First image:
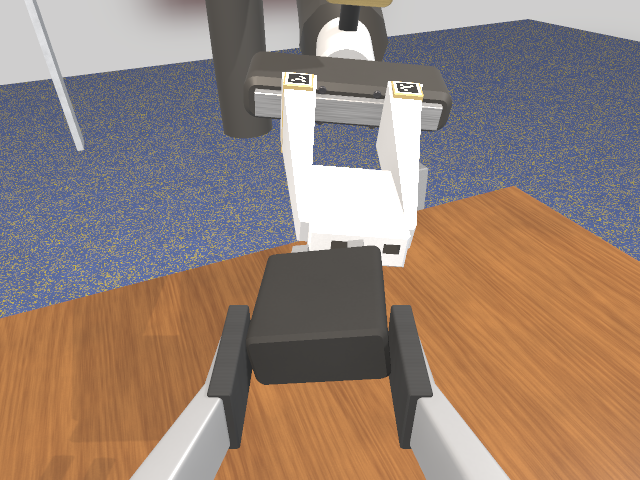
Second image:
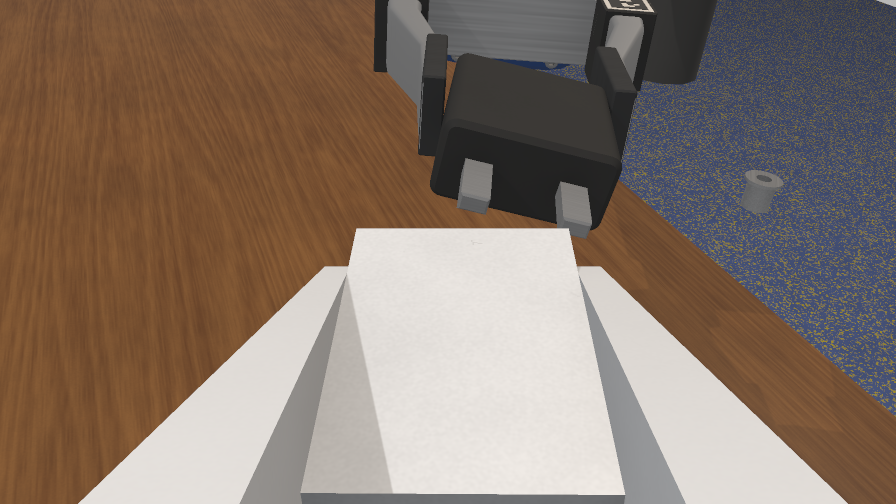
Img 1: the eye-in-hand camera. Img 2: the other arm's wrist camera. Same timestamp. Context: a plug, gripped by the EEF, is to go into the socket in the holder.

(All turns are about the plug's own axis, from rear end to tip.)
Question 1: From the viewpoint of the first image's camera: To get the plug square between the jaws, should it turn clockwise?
yes
